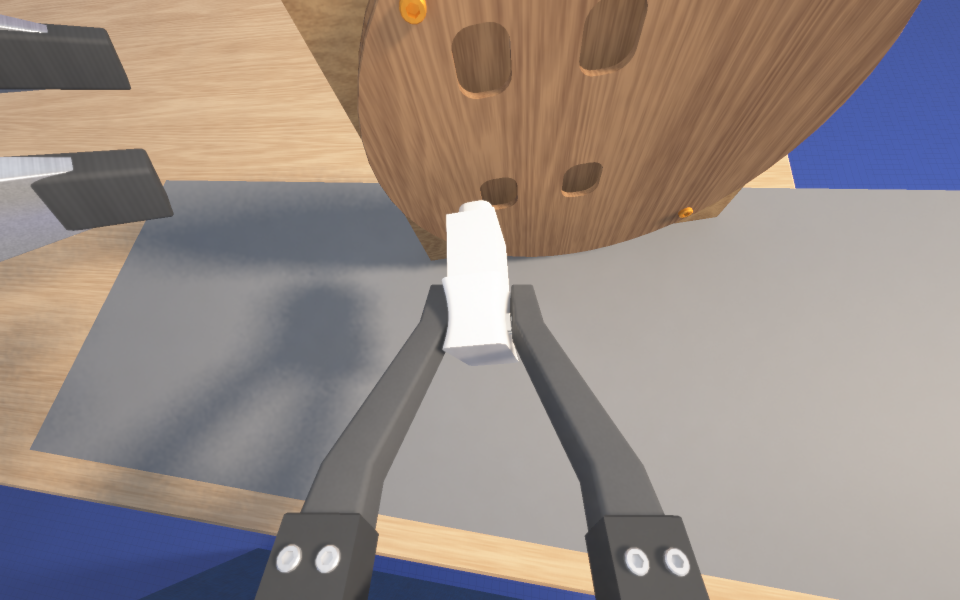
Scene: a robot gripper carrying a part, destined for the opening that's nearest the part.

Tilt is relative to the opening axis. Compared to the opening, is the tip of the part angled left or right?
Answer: Right.

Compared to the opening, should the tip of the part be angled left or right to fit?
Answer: Left.

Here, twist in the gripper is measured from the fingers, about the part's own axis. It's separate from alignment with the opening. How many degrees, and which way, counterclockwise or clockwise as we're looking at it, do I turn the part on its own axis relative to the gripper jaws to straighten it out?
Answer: 12 degrees clockwise

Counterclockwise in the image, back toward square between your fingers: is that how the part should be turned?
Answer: No

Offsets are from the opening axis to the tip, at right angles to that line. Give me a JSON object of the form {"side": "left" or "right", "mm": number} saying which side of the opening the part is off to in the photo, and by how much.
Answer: {"side": "left", "mm": 10.4}

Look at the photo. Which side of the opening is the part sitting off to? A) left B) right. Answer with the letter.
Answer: A

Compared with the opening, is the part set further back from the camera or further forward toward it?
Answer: Further forward

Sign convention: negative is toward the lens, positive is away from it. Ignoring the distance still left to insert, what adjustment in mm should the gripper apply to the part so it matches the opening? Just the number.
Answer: 6.1

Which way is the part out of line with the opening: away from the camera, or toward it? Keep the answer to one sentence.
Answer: It is out of line toward the camera.

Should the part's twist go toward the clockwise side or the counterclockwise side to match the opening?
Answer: clockwise

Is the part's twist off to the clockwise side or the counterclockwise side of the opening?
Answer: counterclockwise

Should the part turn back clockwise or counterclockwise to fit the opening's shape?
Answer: clockwise

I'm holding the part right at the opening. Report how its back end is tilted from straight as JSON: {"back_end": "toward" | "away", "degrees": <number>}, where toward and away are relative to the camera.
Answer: {"back_end": "away", "degrees": 2}

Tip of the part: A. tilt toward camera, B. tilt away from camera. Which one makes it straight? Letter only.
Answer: B

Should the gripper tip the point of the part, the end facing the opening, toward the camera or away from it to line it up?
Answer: Away from it
